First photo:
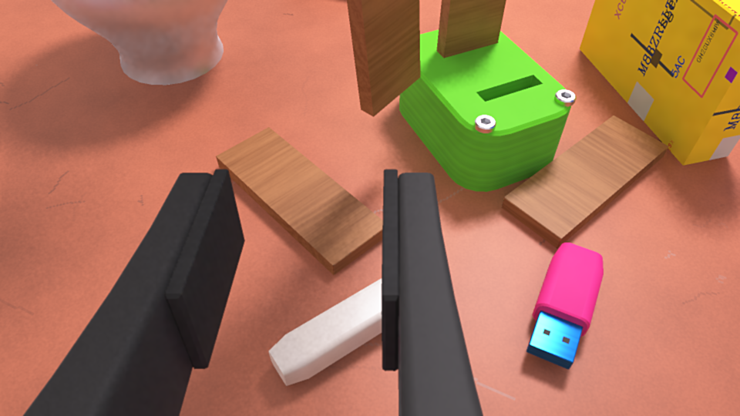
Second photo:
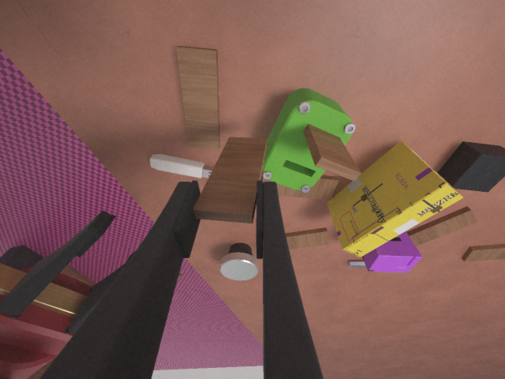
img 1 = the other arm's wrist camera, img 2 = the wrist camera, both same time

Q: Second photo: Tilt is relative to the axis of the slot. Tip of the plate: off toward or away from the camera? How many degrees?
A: Away, 2°
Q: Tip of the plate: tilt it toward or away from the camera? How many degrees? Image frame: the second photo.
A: Toward, 2°
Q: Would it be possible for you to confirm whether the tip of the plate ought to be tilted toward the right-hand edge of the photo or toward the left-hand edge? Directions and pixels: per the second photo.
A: It ought to be tilted toward the left-hand edge.
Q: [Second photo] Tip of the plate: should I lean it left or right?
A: Left.
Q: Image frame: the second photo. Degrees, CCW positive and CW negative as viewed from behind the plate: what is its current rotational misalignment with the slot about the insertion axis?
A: 23°
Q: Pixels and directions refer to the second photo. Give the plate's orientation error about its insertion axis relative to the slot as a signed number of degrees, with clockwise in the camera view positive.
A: -23°
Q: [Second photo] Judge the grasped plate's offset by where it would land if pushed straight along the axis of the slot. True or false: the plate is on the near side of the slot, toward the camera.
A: True
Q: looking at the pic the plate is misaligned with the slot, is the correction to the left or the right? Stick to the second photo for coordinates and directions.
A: to the right
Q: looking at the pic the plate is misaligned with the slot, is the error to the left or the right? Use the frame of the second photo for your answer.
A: to the left
